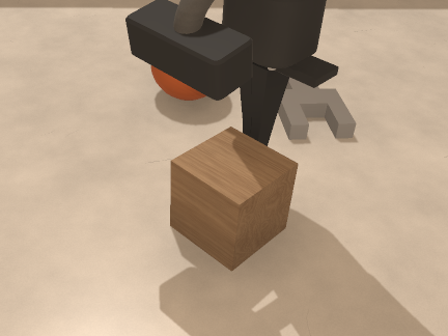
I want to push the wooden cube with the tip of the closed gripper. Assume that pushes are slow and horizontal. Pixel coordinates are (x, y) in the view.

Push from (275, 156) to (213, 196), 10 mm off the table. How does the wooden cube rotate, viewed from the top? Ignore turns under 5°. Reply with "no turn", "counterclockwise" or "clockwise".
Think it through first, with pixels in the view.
In the view, it goes mostly left.
The center of mass is at (231, 196). Projected to the push's height, it's at (229, 216).
The push's line passes above the center of mass.
Pushing left, above the center of mass, turns it counterclockwise.
Answer: counterclockwise
